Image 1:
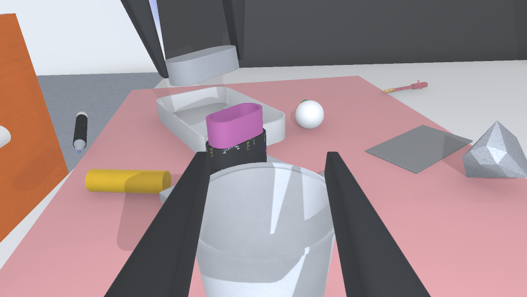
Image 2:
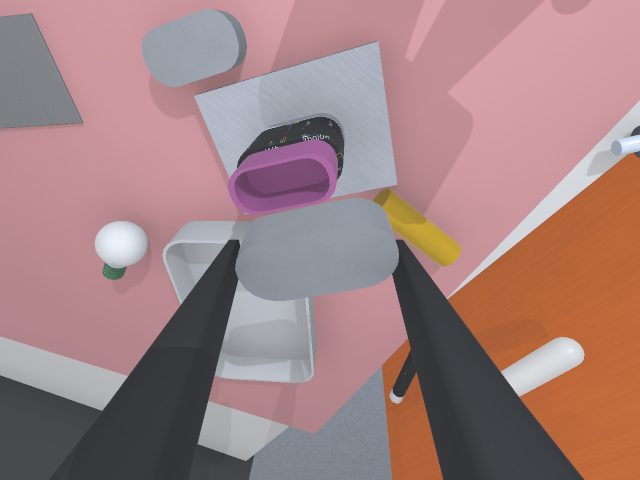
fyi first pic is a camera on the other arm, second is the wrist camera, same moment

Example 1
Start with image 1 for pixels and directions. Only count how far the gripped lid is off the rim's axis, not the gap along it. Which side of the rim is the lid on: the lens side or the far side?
the lens side
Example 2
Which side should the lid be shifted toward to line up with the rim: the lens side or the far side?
the far side
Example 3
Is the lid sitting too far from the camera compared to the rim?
No
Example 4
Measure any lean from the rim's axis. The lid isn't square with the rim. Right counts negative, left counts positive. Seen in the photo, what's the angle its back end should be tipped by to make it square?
-7°
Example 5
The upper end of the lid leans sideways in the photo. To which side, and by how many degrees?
Left, 7°
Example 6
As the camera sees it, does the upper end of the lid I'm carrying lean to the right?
No
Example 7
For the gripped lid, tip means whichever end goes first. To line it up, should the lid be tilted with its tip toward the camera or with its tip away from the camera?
Tilt it 2° with its tip away from the camera.
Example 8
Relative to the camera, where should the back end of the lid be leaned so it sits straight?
Toward the camera
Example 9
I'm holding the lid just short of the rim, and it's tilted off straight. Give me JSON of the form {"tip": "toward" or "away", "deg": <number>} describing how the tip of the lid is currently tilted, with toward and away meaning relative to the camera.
{"tip": "toward", "deg": 2}
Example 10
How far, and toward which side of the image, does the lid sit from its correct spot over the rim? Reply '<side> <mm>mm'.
left 21mm
